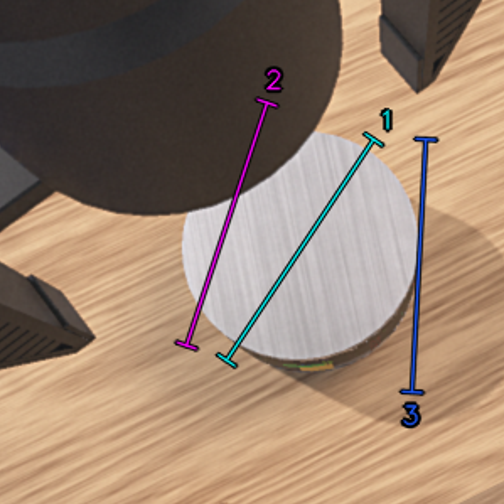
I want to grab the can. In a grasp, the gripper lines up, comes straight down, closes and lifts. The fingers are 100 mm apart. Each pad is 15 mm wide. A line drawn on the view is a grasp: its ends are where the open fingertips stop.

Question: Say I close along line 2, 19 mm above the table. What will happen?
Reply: It slips out as the fingers close.
